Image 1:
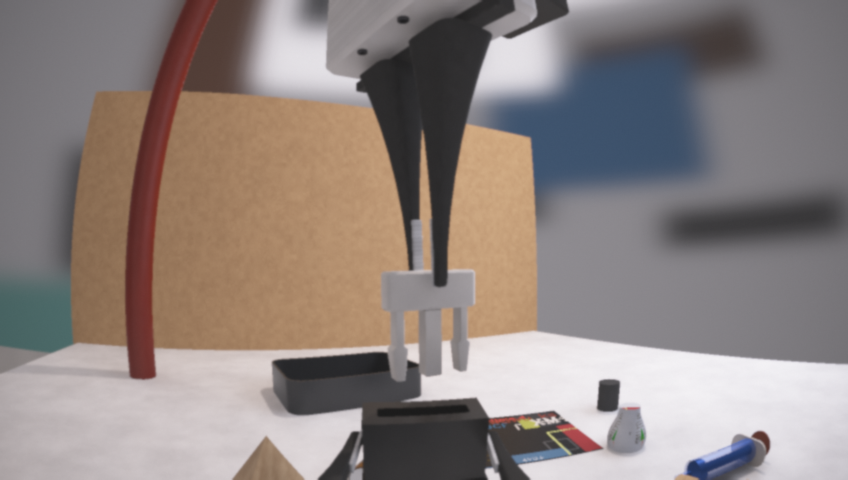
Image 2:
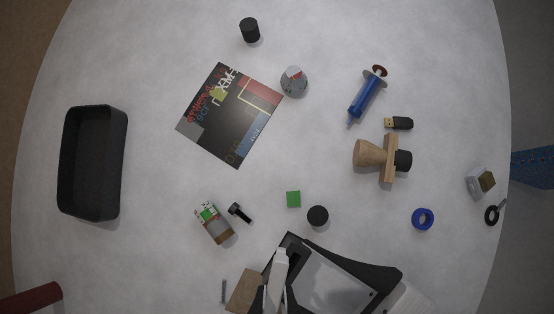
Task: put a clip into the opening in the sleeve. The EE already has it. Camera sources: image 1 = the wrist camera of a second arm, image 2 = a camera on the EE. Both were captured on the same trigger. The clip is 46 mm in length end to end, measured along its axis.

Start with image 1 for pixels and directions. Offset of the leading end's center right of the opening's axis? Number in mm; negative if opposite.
2.9
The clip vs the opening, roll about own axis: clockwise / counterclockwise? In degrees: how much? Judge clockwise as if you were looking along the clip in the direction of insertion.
counterclockwise, 18 deg
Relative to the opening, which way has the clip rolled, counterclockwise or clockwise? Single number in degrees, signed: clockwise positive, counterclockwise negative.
-18
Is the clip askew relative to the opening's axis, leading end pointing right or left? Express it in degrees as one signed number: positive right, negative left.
1
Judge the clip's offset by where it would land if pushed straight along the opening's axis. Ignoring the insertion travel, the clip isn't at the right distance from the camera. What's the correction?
Bring it closer to the camera.
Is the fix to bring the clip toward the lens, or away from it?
Toward the lens, 12.7 mm.
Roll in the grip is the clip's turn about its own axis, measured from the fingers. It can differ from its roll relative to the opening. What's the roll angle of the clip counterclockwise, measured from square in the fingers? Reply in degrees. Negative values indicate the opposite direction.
-11
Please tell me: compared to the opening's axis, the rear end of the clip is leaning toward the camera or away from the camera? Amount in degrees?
away, 4 deg
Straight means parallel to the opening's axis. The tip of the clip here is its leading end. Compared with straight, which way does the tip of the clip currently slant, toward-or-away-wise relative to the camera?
Toward the camera
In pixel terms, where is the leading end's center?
(430, 374)
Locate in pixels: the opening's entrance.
(423, 411)
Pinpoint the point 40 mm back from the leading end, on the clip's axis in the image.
(429, 284)
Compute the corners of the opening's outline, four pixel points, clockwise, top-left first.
(376, 408), (466, 404), (470, 412), (377, 417)
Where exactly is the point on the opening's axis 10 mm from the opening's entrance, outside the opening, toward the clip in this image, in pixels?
(423, 389)
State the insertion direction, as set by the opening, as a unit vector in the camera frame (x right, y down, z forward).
[0.00, 1.00, 0.02]
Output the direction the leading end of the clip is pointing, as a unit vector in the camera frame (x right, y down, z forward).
[0.01, 1.00, -0.05]
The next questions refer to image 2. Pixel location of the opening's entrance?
(286, 271)
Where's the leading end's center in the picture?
(277, 266)
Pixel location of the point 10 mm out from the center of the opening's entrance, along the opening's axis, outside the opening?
(287, 276)
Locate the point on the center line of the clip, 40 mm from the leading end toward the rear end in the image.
(275, 286)
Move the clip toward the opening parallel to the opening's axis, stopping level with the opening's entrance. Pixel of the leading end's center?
(276, 261)
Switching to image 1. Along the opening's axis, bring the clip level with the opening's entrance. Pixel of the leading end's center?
(430, 398)
